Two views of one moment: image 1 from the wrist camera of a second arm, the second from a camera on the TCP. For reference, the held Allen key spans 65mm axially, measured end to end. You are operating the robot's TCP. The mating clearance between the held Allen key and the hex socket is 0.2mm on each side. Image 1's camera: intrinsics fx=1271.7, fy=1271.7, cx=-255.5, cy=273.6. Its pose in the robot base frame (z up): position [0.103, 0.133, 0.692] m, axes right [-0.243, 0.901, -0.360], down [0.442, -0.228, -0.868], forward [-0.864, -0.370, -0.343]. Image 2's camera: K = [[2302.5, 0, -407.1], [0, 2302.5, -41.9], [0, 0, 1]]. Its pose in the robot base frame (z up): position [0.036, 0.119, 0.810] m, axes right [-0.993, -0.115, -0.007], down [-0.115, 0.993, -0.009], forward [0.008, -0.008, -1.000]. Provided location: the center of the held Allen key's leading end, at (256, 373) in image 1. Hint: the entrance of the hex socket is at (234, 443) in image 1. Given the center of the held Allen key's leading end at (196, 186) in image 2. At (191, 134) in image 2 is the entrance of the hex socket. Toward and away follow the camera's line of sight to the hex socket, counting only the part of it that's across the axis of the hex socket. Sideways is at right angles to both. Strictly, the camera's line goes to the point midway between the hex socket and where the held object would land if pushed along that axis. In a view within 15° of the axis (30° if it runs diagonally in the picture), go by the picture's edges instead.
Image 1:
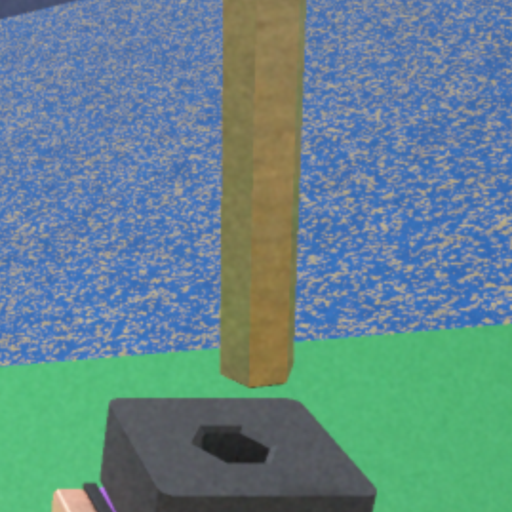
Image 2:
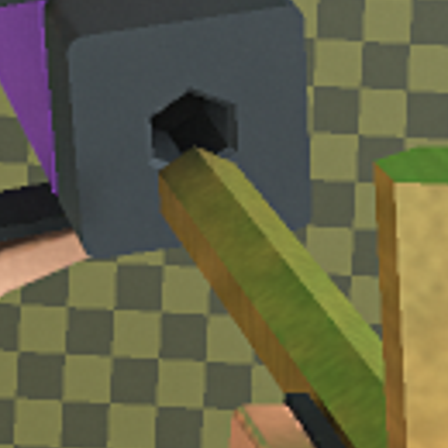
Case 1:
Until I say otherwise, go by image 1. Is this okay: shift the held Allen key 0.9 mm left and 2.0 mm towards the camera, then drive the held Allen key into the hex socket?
Not yet. That move goes the wrong way. Swing the held Allen key's rear end 6.8 degrees right and 5.3 degrees away from the camera, pivoting on its tip. Shift the held Allen key 0.9 mm left and 2.0 mm away from the camera. Then slide it straight in.
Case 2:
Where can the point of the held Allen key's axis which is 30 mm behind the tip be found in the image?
(263, 77)
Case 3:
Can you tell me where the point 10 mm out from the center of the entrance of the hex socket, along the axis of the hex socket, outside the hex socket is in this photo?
(249, 355)
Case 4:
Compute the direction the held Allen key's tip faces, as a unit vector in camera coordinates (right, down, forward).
[0.14, 0.90, 0.41]
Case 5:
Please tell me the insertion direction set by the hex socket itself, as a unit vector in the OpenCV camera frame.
[0.00, 0.93, 0.38]
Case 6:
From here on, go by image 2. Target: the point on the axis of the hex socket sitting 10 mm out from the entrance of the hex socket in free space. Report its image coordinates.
(226, 187)
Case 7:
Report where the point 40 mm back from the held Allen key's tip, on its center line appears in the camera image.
(343, 382)
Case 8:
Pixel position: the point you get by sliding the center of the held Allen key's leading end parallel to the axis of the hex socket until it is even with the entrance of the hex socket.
(165, 138)
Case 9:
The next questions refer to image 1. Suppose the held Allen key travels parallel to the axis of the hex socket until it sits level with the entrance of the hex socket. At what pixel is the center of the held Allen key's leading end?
(242, 454)
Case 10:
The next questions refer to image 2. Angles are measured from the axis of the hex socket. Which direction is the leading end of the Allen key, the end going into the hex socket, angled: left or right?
right
